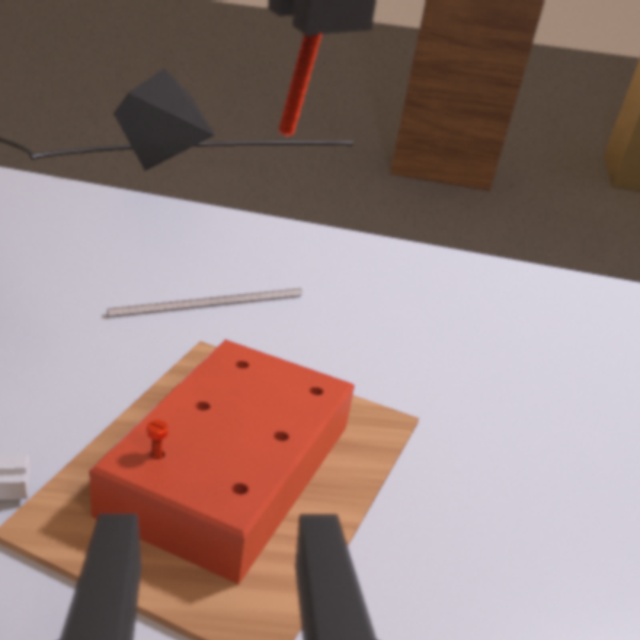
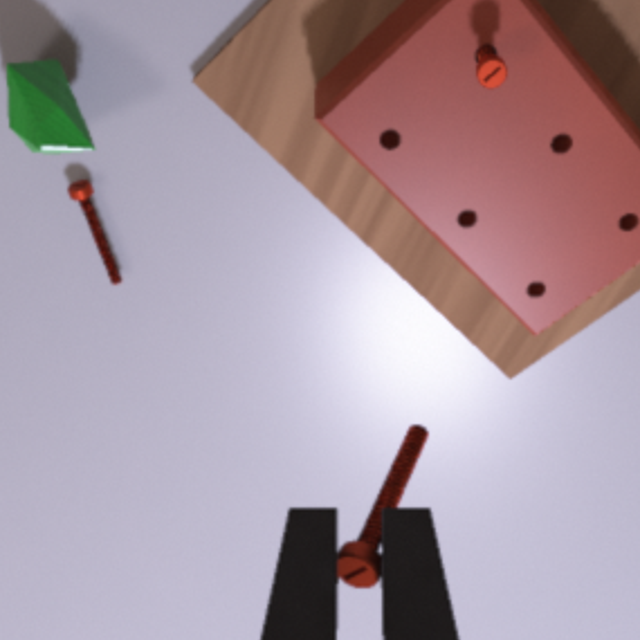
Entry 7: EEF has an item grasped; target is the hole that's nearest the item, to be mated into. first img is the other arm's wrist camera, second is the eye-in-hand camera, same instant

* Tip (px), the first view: [285, 131]
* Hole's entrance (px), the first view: [240, 488]
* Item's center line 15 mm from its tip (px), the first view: [306, 56]
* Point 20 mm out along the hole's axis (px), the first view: [246, 428]
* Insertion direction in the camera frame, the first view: [-0.06, 0.77, 0.64]
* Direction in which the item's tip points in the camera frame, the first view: [-0.16, 0.51, 0.84]
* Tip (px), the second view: [418, 431]
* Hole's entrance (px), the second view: [390, 139]
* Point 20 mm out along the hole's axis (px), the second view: [394, 184]
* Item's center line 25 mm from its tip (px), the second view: [359, 563]
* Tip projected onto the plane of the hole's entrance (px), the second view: [389, 145]
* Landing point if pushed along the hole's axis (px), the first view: [244, 488]
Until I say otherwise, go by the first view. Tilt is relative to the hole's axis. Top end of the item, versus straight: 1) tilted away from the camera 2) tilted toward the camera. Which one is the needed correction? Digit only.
1
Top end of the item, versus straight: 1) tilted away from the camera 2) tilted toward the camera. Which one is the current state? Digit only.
2
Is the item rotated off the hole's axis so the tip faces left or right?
Left
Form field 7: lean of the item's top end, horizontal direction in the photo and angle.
Right, 8°
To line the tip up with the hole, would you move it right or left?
Left
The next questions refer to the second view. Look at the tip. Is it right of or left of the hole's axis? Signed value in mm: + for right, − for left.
-0.2
